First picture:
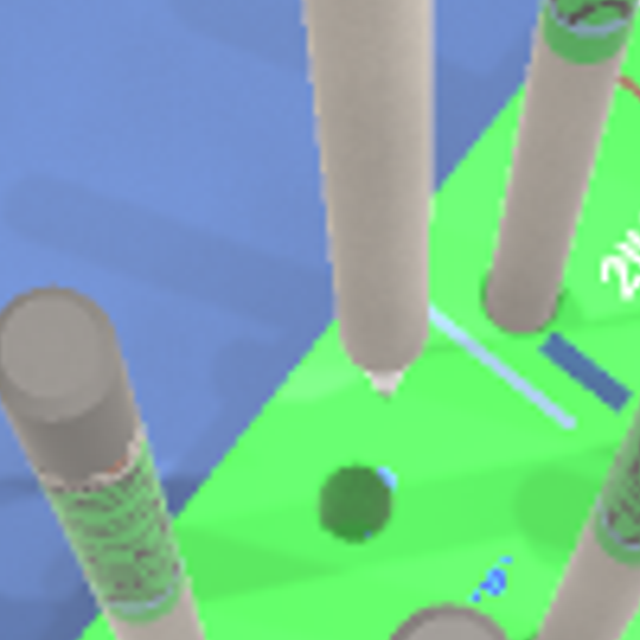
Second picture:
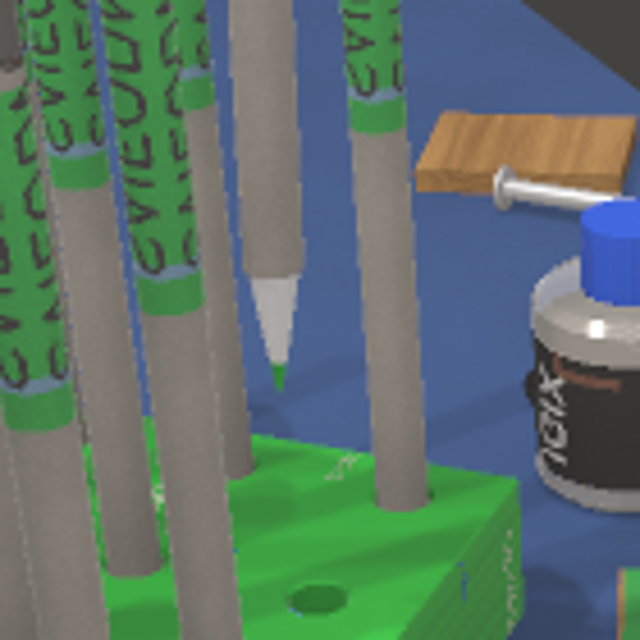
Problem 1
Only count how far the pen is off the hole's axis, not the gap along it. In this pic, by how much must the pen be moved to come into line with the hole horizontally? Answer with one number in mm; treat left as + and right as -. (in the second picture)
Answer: -2.6 mm
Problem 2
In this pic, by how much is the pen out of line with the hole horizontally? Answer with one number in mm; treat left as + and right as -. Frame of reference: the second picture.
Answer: +2.6 mm
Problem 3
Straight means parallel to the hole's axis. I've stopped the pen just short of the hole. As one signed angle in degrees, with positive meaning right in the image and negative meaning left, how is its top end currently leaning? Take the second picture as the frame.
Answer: 2°
